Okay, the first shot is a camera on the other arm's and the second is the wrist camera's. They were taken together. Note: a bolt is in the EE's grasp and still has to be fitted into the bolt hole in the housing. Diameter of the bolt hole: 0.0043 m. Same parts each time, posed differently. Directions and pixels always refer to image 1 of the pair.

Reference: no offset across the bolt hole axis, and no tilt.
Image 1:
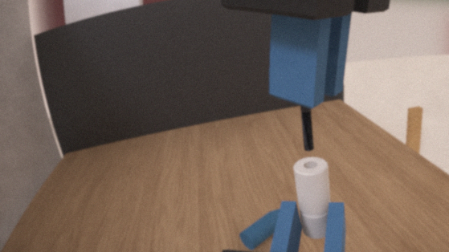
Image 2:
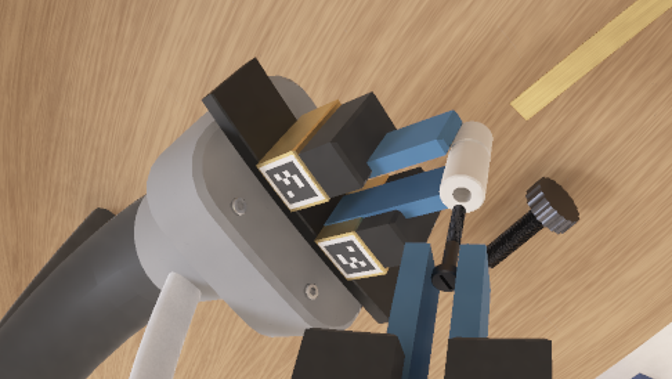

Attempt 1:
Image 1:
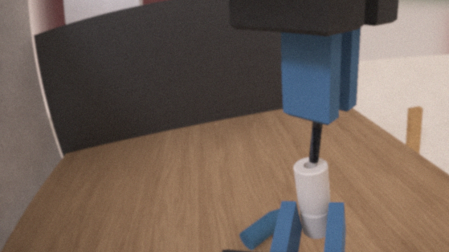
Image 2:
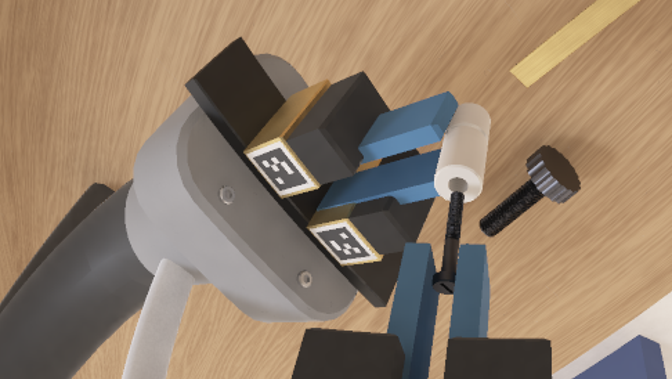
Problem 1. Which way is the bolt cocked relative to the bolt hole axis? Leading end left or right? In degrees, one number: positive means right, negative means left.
-9

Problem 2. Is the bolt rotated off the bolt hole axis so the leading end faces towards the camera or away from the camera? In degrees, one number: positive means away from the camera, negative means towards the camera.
6

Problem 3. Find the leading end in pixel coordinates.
(313, 160)

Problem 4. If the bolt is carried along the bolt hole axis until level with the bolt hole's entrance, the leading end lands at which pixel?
(314, 165)

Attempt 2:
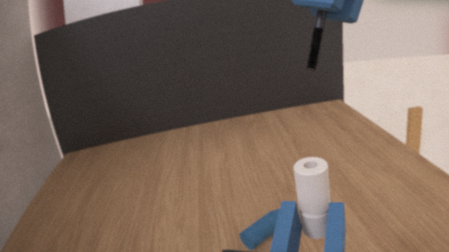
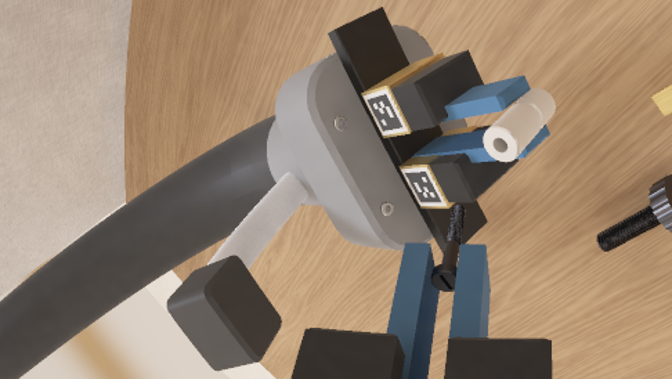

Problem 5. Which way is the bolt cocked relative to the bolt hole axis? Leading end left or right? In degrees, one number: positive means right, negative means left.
-13

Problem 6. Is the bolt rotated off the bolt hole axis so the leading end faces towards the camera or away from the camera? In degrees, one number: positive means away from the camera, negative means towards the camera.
-20

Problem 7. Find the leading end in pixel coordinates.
(311, 70)

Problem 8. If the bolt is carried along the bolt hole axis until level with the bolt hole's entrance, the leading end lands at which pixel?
(317, 158)

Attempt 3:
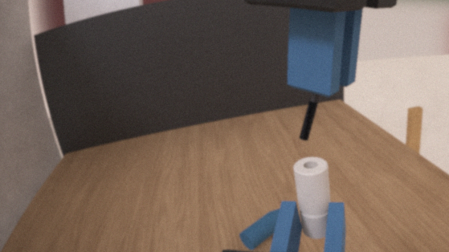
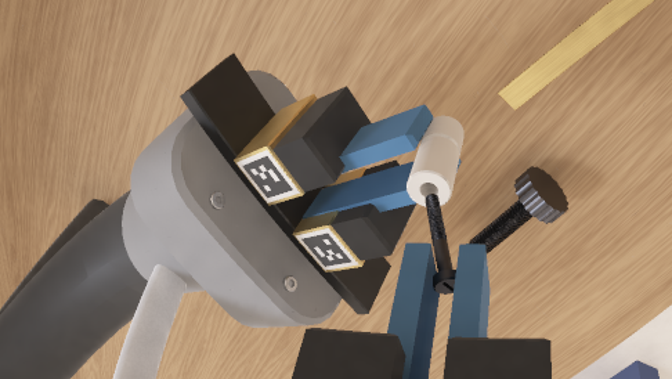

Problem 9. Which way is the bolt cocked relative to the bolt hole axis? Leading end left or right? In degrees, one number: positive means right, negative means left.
-19

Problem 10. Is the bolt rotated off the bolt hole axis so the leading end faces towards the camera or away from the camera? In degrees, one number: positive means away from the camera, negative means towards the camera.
-5

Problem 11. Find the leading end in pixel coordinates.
(303, 138)

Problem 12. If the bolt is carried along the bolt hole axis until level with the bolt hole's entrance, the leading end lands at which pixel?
(305, 159)

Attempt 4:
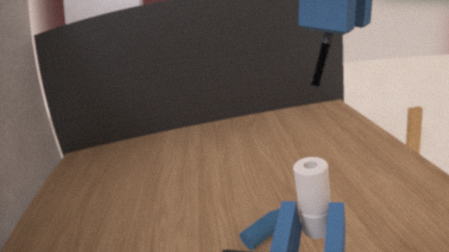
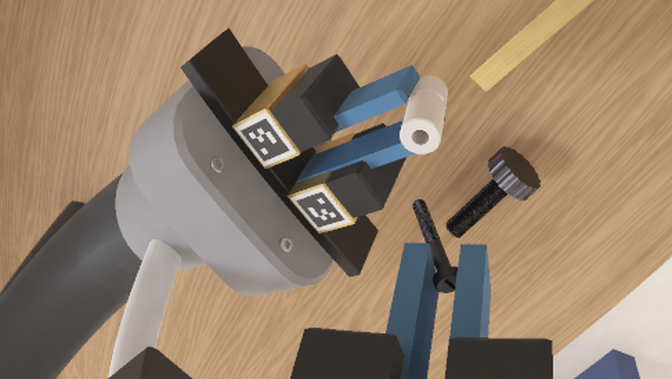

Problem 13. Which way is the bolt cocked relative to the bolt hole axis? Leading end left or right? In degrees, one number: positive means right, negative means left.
-18

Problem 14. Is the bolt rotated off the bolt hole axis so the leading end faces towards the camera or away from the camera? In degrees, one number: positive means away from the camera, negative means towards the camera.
-12

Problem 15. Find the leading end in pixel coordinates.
(314, 86)

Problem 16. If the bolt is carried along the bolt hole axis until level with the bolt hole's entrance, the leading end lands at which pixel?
(319, 163)

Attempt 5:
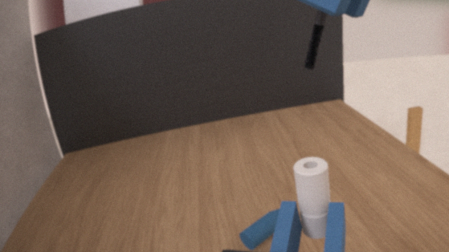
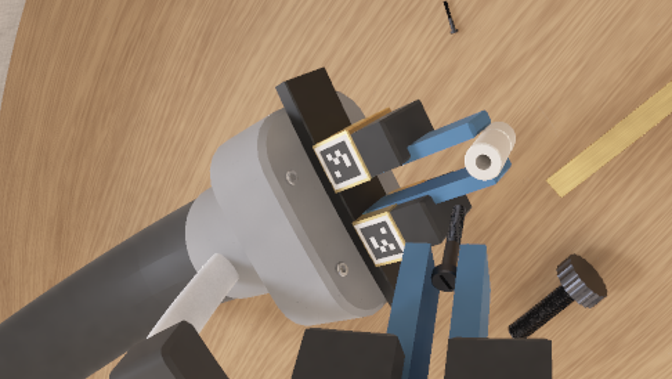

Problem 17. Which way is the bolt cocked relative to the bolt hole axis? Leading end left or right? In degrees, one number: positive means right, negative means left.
-15

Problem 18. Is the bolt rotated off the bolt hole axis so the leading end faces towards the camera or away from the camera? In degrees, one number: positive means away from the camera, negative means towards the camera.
4

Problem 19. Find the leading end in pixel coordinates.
(308, 68)

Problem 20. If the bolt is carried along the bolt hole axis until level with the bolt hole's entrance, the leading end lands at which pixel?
(315, 165)
